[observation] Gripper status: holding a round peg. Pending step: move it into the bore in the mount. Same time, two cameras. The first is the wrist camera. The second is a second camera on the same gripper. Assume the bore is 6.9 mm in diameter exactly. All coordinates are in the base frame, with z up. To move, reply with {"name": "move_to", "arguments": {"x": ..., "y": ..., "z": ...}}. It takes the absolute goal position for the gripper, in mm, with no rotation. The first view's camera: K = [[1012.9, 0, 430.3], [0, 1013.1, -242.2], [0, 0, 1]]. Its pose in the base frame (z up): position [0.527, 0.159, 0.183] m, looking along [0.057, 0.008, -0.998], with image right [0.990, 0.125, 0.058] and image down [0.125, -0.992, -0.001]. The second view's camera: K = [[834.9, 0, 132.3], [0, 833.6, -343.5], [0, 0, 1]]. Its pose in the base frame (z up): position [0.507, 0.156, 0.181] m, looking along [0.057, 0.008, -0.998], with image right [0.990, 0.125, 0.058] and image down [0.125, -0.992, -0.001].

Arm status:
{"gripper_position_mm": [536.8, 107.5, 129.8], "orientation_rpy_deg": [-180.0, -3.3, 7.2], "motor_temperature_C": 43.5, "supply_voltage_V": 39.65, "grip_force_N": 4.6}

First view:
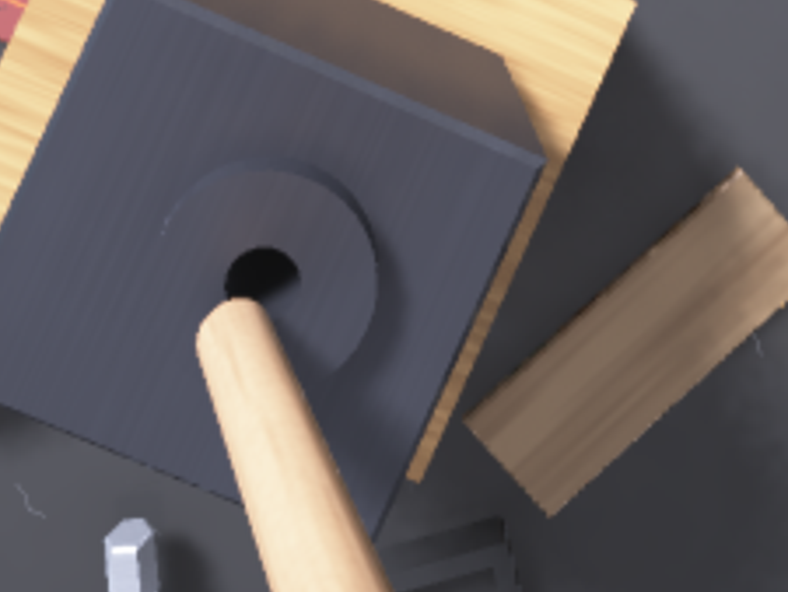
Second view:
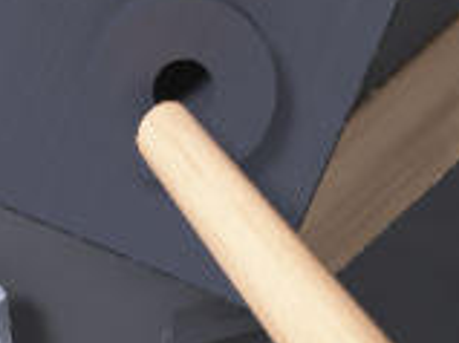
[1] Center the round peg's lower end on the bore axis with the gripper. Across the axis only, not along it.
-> {"name": "move_to", "arguments": {"x": 538.6, "y": 110.9, "z": 129.8}}
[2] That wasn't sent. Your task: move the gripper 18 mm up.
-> {"name": "move_to", "arguments": {"x": 536.8, "y": 107.5, "z": 147.8}}
